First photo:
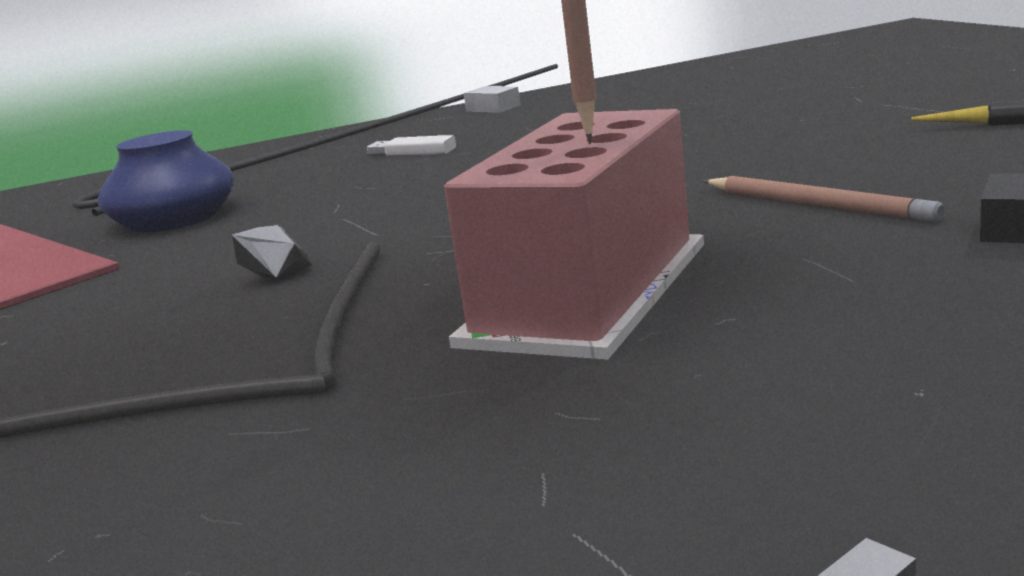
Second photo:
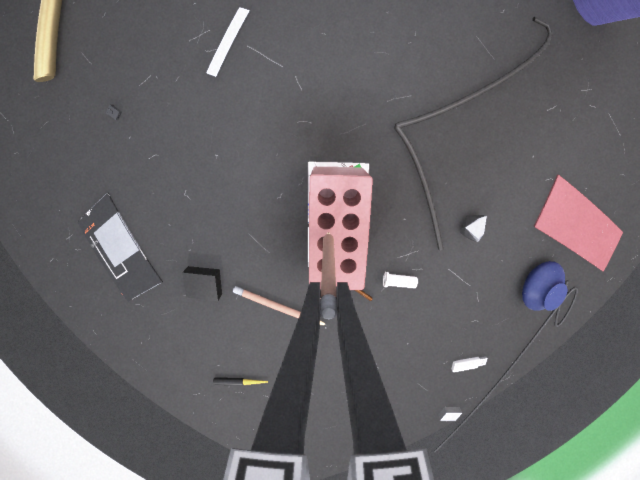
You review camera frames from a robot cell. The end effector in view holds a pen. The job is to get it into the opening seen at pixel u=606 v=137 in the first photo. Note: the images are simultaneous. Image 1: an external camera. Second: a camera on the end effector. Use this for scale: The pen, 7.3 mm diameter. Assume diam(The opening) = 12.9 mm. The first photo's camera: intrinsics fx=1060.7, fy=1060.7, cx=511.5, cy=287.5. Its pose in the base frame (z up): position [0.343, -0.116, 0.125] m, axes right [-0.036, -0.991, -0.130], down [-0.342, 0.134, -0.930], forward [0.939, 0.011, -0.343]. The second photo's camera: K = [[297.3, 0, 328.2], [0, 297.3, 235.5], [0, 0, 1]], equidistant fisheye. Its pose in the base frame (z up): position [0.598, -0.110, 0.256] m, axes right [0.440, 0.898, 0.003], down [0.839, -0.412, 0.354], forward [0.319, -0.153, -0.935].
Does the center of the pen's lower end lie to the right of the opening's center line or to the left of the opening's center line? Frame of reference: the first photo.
left
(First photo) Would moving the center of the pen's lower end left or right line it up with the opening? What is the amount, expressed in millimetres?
right, 5.4 mm
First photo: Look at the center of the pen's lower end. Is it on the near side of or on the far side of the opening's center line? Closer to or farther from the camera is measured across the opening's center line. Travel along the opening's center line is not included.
near side
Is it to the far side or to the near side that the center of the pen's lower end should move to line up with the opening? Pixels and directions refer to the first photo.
far side
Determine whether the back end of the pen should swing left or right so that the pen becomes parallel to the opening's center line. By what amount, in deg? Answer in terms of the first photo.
0°
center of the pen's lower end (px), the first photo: (590, 143)
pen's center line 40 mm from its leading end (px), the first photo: (574, 12)
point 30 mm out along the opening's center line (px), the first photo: (596, 42)
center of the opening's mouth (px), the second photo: (325, 244)
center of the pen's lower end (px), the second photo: (328, 232)
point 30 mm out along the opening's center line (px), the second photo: (325, 261)
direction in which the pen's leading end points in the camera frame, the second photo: [0.00, -0.33, 0.94]
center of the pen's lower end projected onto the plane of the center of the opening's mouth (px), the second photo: (328, 232)
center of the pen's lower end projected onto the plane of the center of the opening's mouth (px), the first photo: (590, 145)
